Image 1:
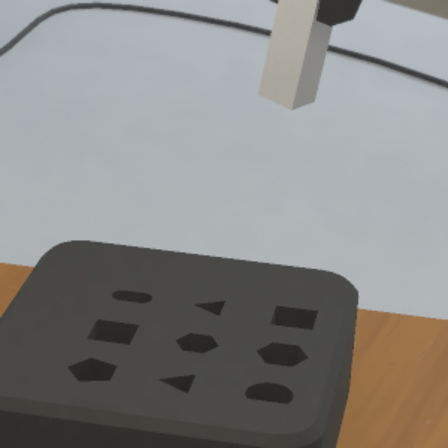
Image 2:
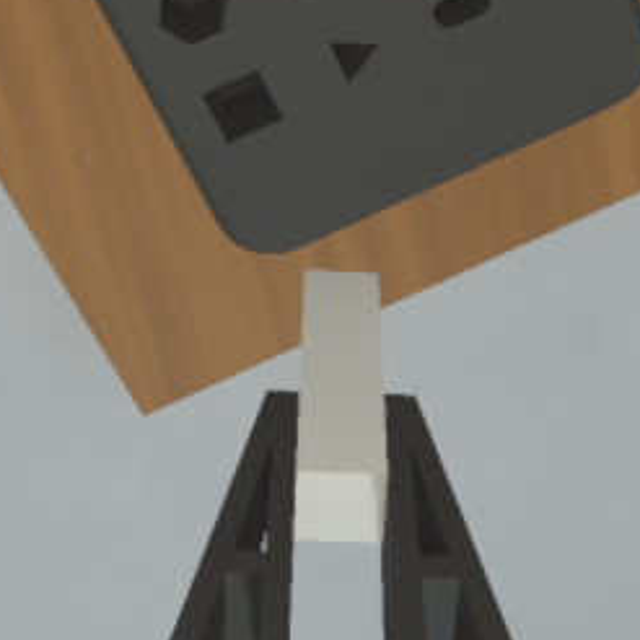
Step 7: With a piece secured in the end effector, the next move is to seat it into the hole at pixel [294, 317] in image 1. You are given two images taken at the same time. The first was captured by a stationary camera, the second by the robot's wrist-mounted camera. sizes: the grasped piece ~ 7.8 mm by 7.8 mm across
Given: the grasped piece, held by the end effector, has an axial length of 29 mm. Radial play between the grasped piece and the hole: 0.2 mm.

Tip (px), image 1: (286, 98)
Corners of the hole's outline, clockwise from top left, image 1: (276, 305), (318, 311), (312, 330), (269, 324)
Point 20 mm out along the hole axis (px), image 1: (301, 223)
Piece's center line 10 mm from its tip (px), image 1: (298, 47)
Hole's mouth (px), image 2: (242, 106)
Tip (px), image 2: (339, 302)
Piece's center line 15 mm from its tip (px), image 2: (339, 399)
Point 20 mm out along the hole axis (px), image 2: (254, 179)
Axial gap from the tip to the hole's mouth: 42.1 mm
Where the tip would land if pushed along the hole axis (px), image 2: (296, 124)
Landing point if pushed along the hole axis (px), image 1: (271, 301)

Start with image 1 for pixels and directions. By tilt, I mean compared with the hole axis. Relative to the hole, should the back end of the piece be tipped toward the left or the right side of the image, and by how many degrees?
Toward the left side, 8 degrees

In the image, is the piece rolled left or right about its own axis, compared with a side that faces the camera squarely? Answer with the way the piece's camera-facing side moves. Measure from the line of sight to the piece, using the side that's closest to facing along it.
Left

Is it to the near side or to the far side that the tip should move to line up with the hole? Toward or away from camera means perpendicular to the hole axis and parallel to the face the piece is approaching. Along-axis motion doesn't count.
Near side

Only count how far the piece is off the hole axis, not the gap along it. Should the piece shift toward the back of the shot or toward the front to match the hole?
Toward the front

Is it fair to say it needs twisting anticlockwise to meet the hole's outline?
Yes

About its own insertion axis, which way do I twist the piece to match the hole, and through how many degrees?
Counterclockwise, through 25 degrees.
